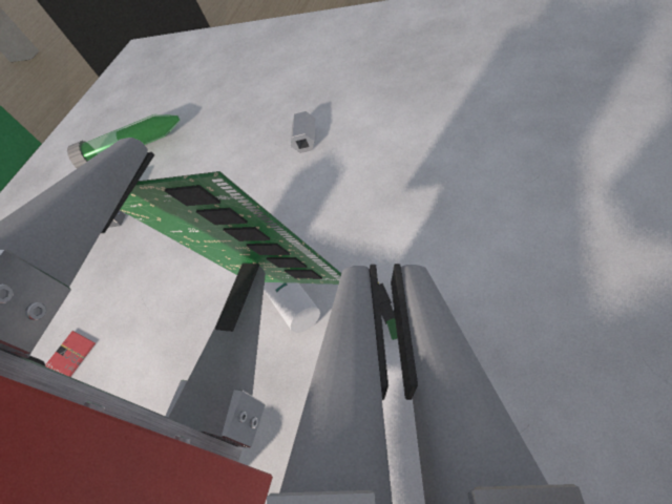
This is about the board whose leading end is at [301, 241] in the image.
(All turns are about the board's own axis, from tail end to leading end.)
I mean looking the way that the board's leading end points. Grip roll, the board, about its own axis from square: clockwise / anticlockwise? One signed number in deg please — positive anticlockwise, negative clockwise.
-11
